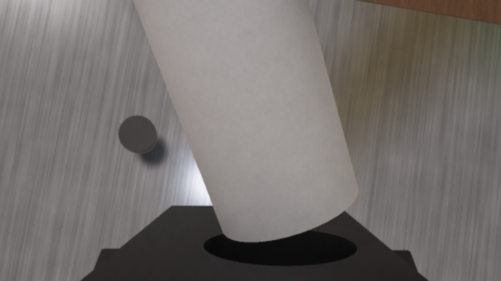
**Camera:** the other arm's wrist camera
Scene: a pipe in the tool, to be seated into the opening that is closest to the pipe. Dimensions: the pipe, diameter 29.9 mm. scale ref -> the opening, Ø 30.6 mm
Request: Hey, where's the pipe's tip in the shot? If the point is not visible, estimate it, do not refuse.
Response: (288, 206)
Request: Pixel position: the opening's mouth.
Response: (279, 244)
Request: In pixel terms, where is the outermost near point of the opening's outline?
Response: (278, 265)
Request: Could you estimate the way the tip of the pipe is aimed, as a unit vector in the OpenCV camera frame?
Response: [0.32, 0.89, 0.32]
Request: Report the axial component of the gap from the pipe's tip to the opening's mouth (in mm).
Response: 6.8 mm
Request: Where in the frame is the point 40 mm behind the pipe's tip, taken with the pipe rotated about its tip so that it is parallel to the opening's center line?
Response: (291, 8)
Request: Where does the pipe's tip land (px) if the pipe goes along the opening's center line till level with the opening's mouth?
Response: (287, 237)
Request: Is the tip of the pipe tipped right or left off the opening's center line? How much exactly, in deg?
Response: Right, 18 degrees
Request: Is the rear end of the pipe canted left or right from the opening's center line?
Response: Left
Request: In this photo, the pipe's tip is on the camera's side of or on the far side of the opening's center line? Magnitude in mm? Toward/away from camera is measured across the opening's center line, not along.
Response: Far side, 6.1 mm
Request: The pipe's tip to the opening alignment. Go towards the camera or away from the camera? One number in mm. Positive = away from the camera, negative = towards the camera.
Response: -6.1
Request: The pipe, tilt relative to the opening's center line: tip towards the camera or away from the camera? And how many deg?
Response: Away, 13 degrees
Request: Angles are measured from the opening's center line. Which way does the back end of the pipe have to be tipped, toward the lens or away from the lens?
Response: Away from the lens
